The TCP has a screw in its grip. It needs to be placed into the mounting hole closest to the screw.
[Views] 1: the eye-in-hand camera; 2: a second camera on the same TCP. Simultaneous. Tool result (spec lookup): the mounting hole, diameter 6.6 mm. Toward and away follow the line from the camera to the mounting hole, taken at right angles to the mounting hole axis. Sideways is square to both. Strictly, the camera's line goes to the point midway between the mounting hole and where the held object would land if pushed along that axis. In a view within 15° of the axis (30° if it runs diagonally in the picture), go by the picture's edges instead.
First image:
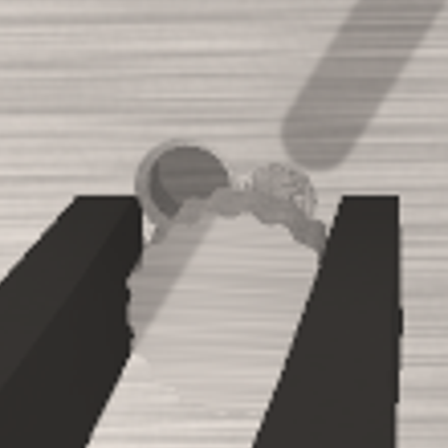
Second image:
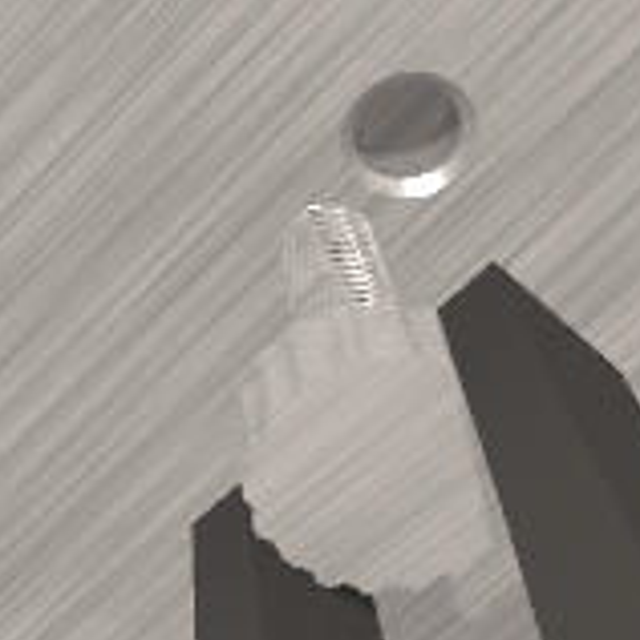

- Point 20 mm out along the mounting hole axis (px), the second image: (476, 287)
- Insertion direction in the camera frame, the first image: [0.02, -0.33, 0.95]
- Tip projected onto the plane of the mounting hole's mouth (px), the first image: (285, 187)
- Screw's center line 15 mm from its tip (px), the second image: (359, 371)
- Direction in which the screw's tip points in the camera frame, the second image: [0.00, -0.46, 0.89]
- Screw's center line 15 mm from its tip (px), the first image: (254, 263)
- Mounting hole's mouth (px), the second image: (409, 136)
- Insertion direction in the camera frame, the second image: [-0.02, -0.45, 0.89]
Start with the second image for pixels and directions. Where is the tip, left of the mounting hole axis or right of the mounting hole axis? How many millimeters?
6.9 mm left
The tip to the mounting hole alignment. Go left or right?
Right
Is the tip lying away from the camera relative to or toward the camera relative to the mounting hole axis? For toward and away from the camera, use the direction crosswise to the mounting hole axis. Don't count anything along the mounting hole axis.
Away
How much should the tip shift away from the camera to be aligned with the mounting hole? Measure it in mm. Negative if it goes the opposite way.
-3.5
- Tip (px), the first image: (279, 198)
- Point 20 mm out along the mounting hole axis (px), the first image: (133, 274)
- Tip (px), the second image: (326, 244)
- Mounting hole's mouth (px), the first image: (187, 188)
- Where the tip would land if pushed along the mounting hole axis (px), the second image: (320, 223)
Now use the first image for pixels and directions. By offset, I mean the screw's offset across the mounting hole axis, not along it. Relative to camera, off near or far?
Near
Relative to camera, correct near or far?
Far
